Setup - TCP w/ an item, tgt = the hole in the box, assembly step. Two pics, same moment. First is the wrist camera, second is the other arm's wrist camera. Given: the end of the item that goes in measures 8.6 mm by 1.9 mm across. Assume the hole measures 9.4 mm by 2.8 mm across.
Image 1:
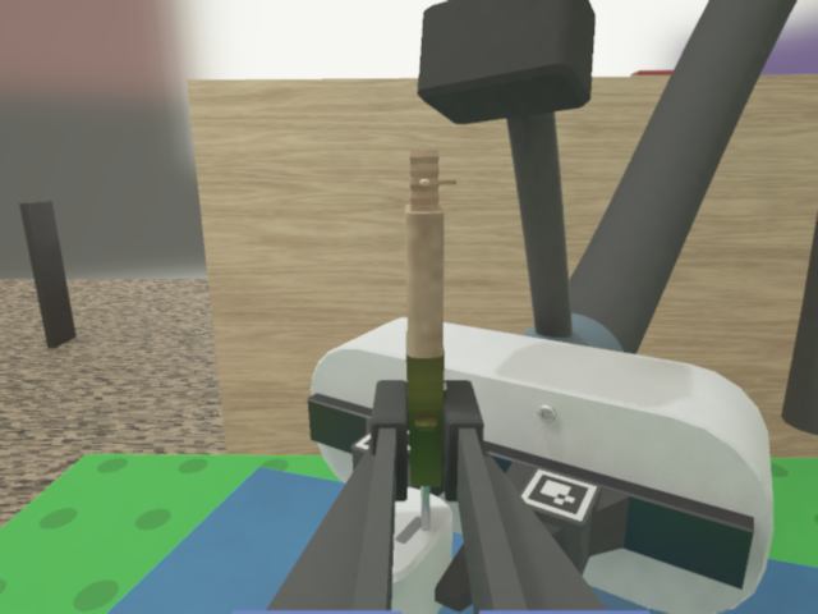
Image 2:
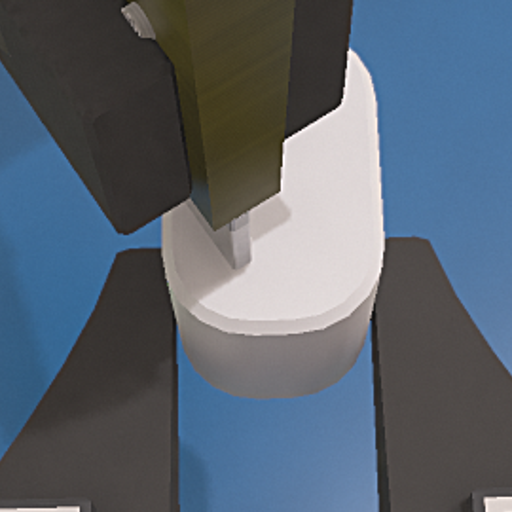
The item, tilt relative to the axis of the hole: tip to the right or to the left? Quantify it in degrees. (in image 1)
Right, 1°
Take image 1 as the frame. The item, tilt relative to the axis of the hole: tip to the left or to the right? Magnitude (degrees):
Right, 1°
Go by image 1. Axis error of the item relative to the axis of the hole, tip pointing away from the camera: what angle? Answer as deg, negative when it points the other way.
1
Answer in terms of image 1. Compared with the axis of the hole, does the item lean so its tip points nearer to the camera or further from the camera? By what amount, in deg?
Further, 1°
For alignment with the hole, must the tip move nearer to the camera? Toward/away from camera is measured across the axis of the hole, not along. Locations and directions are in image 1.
Yes
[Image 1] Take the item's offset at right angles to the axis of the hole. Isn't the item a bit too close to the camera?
No
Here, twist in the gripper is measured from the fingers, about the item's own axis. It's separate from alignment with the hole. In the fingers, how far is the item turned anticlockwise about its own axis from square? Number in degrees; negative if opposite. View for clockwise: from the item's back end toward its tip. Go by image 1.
0
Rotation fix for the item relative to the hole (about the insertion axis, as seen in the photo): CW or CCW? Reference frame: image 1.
CW
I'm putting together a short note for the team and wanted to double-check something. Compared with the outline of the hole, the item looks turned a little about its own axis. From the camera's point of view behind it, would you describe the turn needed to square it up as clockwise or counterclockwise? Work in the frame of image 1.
Clockwise
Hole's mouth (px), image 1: (411,529)
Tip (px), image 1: (425,517)
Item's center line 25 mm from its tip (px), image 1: (424,413)
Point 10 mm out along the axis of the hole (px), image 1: (411,487)
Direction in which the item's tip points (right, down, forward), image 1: [0.01, 0.96, 0.28]
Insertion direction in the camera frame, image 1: [0.00, 0.97, 0.25]
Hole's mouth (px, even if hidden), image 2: (226,186)
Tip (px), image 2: (218,231)
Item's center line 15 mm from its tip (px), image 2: (207,136)
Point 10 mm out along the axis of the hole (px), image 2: (221,125)
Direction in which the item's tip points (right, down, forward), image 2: [0.08, 0.28, 0.96]
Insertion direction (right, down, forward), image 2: [0.08, 0.25, 0.96]
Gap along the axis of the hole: 0 mm
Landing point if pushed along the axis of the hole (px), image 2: (218,233)
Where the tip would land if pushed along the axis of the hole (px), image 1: (425,518)
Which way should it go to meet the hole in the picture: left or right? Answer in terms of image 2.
Right
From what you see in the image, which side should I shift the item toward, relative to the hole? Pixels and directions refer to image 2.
The right
